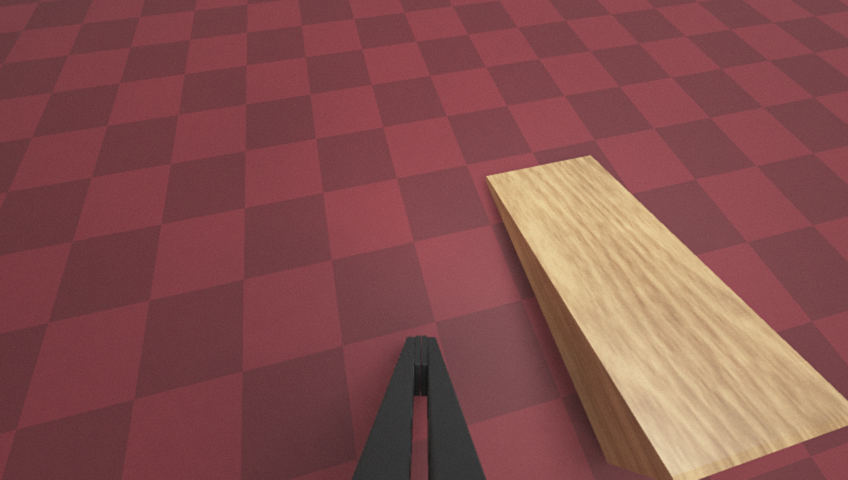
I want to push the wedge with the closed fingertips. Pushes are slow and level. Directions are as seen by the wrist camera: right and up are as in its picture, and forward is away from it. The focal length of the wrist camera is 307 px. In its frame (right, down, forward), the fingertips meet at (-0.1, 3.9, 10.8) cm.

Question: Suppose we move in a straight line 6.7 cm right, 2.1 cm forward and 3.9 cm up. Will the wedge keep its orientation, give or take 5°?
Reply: No.

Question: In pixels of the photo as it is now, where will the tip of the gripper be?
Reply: (582, 238)

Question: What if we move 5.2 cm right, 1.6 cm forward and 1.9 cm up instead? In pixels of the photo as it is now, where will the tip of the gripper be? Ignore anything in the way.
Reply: (549, 287)

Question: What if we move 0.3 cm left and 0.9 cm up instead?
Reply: (413, 322)
